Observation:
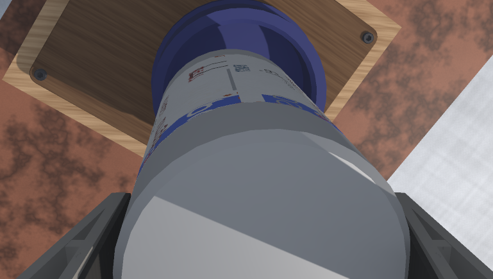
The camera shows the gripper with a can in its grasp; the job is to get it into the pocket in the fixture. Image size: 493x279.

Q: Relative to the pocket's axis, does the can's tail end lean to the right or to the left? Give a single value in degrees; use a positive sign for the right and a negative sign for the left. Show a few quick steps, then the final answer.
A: Leading end at (230, 119)
50 mm back along its center line: (239, 156)
If it were straight, that would be at (241, 162)
The difference has a component of 0.0 px to the left
At about 2.85 px/mm, that's 0.0 / 2.85 = 0.0 mm
Its tail end leans asin(0.0 / 50) = 0° that way
So: 0

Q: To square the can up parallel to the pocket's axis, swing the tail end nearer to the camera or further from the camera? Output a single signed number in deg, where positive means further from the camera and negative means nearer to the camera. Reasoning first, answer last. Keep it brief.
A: If it were straight, the can would be seen about 18° from end-on
It's seen about 15° from end-on
Its tail end leans 18 - 15 = 3° nearer to the camera, so its leading end points further from the camera
So: 3

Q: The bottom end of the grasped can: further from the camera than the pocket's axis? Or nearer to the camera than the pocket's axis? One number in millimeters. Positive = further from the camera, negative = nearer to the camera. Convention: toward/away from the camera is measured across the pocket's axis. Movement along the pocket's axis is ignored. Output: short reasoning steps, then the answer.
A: Leading end at (230, 119), pocket at (241, 97)
Gap along the axis ≈ 9.1 mm
Pushed straight in, it lands at (229, 113)
Its miss has a component of 12.0 px further from the camera
Scale that way ≈ 2.08 px/mm
Offset = 12.0 / 2.08 = 5.8 mm
So: 5.8

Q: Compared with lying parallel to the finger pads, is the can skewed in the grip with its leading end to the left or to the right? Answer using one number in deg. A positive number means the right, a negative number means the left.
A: -6

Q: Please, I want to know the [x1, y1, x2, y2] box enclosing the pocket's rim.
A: [167, 23, 312, 164]

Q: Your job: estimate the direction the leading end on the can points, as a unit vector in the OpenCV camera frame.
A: [-0.11, -0.27, 0.96]

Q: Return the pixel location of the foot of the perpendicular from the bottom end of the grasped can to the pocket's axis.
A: (243, 102)

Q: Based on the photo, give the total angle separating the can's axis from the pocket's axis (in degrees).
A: 3°
